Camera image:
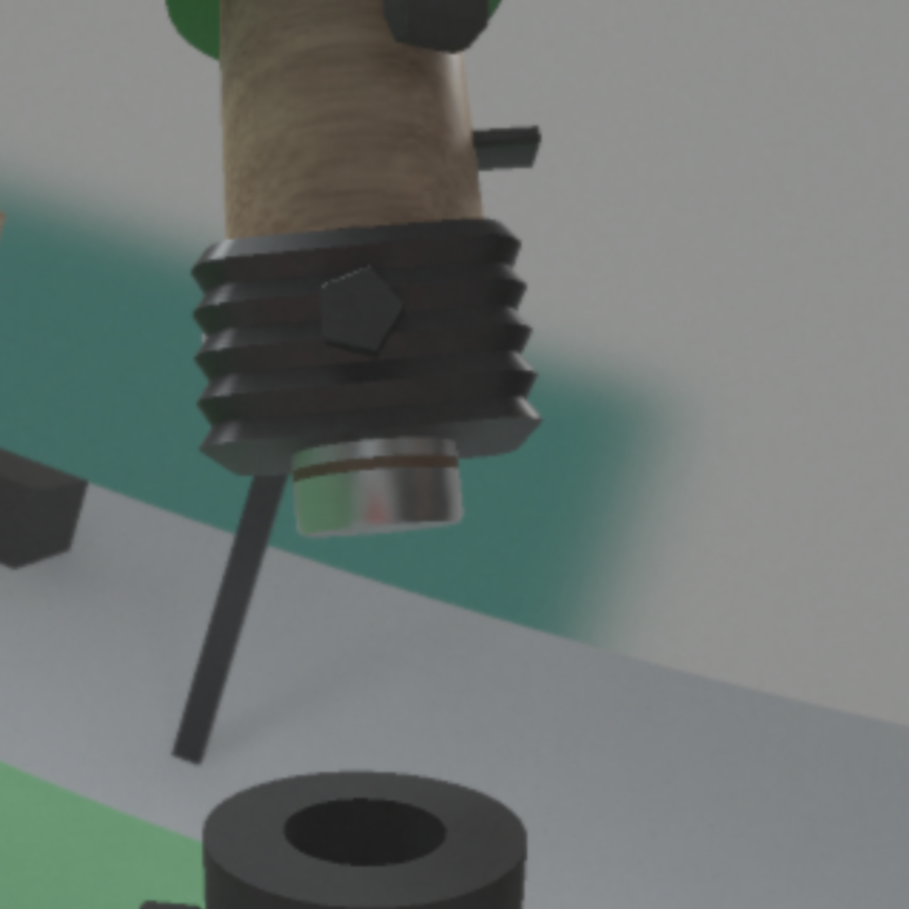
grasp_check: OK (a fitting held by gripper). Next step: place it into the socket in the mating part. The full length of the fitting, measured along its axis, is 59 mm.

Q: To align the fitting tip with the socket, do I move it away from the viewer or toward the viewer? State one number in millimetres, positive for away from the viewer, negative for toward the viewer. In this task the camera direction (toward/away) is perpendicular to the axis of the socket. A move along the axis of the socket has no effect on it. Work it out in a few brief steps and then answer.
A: Tip at (380, 529), socket at (364, 830)
Gap along the axis ≈ 26.2 mm
Pushed straight in, it lands at (374, 823)
Its miss has a component of 6.3 px away from the viewer
Scale that way ≈ 4.82 px/mm
Offset = 6.3 / 4.82 = 1.3 mm
So: -1.3

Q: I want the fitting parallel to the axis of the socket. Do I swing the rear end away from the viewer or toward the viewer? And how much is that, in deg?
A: Toward, 11°

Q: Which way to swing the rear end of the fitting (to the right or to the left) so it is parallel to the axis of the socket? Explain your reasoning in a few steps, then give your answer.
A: Tip at (380, 529)
30 mm back along its center line: (351, 184)
If it were straight, that would be at (389, 162)
The difference has a component of 38.8 px to the left
At about 11.77 px/mm, that's 38.8 / 11.77 = 3.3 mm
Its rear end leans asin(3.3 / 30) = 6° that way, so its tip points to the right
So: Right

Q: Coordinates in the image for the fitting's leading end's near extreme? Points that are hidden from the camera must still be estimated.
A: (379, 525)

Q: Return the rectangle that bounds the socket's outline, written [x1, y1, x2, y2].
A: [283, 798, 446, 866]

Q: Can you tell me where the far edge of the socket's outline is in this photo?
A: (365, 798)

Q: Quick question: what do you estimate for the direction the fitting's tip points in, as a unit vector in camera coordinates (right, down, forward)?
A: [0.09, 0.97, -0.23]
